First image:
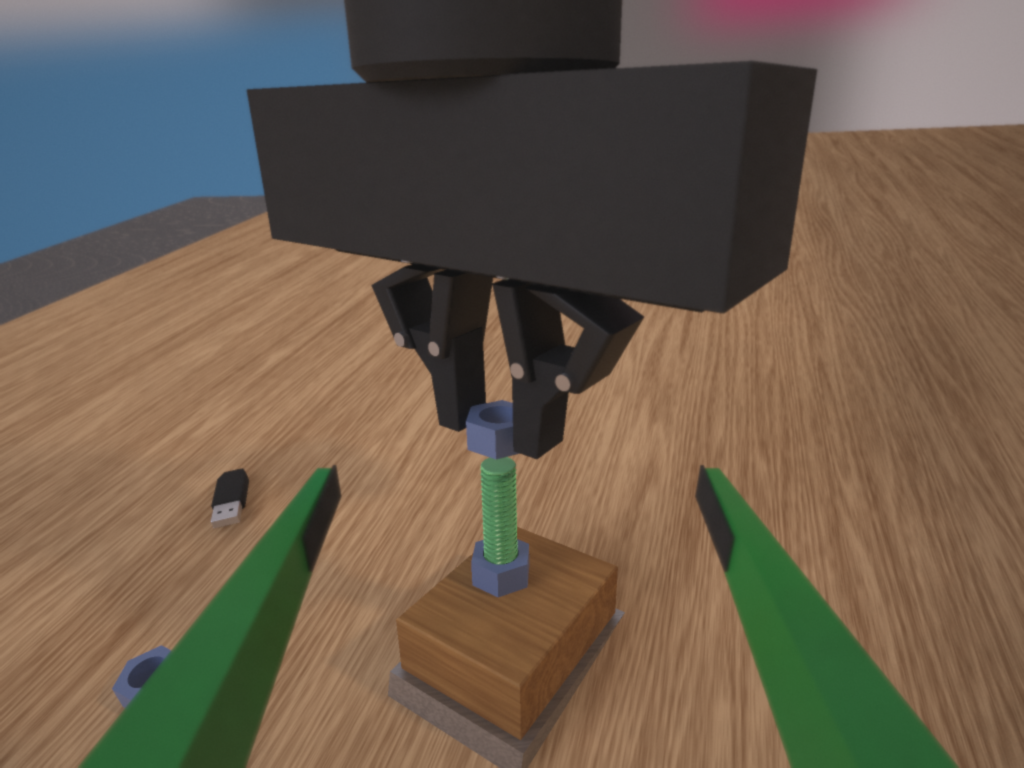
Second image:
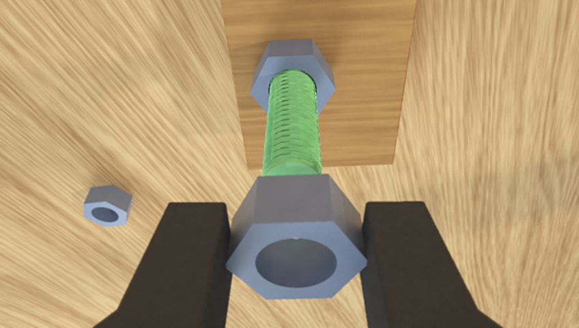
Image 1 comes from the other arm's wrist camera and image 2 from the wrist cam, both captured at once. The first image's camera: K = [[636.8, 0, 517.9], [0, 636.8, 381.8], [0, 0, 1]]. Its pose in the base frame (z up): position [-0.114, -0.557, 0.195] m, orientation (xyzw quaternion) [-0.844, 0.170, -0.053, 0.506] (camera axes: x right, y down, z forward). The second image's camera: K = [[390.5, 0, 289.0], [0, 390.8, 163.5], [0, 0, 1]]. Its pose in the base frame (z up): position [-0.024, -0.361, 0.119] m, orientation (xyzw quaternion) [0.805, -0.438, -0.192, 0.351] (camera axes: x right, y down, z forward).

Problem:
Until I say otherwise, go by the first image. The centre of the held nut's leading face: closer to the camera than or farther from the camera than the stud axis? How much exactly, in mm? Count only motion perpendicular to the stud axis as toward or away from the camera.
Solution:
0.3 mm closer
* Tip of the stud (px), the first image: (498, 464)
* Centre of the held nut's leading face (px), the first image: (499, 442)
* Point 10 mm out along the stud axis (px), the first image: (497, 436)
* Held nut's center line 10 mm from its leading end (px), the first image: (498, 415)
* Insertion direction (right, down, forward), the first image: [0.01, 0.92, 0.39]
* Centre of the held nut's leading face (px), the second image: (295, 215)
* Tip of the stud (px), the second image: (292, 184)
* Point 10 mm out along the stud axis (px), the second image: (292, 225)
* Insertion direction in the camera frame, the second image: [0.01, -0.64, 0.77]
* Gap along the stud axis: 7.9 mm
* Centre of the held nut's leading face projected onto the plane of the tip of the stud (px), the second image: (295, 184)
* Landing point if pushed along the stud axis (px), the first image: (500, 464)
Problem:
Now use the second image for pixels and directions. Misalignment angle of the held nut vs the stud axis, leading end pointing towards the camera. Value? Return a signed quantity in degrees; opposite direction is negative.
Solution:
0.0
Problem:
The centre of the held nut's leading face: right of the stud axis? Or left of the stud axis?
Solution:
Right
